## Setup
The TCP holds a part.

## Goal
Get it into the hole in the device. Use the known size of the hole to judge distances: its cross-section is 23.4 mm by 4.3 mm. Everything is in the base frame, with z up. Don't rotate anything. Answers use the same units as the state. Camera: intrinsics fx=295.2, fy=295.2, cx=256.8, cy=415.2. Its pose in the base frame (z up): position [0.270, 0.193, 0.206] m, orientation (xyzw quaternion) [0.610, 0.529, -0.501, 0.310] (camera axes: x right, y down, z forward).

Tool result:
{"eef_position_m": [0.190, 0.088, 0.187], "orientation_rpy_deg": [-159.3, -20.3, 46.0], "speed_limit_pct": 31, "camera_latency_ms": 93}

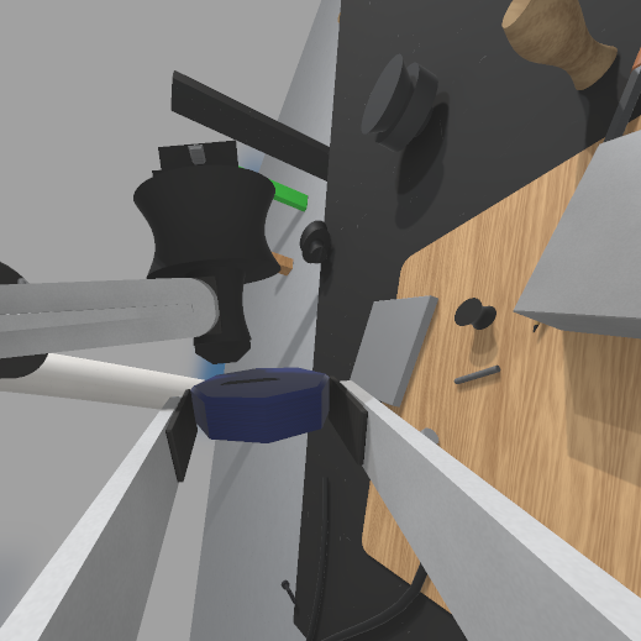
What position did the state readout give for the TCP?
[0.190, 0.088, 0.187]
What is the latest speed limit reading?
31%
